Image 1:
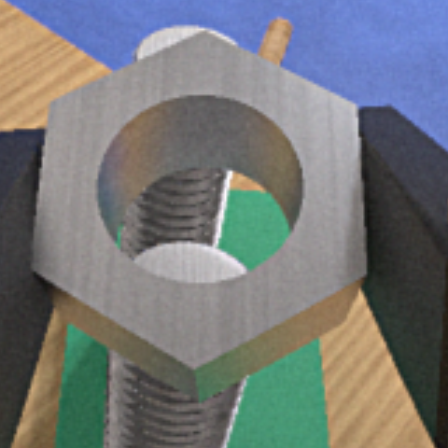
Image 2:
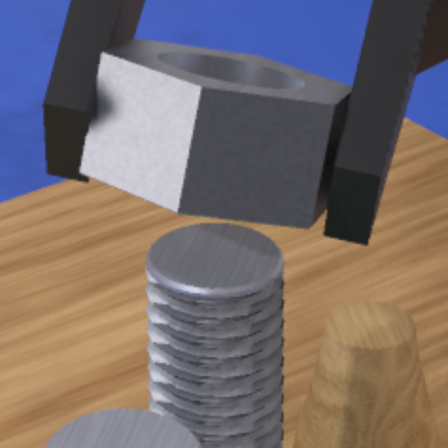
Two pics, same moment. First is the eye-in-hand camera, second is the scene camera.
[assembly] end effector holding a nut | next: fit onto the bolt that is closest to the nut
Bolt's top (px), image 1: [188, 298]
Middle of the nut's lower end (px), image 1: [203, 245]
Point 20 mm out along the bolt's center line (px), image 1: [203, 211]
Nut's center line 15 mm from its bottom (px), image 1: [201, 202]
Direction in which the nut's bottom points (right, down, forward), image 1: [0.02, 0.50, 0.87]
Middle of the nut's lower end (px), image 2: [207, 189]
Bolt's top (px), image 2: [214, 254]
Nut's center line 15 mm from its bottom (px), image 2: [224, 102]
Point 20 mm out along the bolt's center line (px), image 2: [213, 148]
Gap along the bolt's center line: 12.4 mm
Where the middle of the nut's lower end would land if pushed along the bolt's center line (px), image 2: [208, 255]
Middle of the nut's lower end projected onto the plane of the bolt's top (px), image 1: [194, 297]
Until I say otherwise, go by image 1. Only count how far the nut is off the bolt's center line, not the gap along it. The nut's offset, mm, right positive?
0.9 mm
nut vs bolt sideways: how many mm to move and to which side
0.9 mm, left
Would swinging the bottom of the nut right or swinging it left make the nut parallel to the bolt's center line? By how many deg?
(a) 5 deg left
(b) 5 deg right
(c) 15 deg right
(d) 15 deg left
a
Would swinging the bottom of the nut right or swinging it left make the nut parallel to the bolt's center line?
Left
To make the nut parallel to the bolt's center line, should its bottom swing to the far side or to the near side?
Near side
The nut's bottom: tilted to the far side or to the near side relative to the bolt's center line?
Far side
